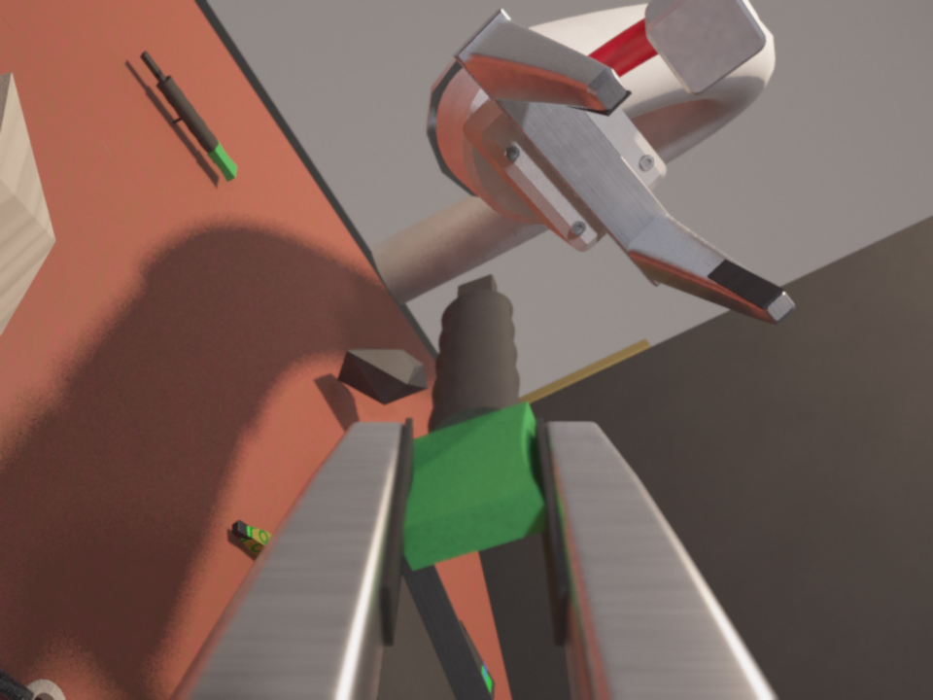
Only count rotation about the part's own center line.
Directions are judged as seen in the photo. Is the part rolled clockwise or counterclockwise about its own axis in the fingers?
Counterclockwise
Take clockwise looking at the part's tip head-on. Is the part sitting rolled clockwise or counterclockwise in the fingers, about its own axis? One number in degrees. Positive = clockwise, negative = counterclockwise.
21
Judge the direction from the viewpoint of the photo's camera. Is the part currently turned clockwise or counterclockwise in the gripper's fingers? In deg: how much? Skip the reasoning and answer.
Counterclockwise, 21°
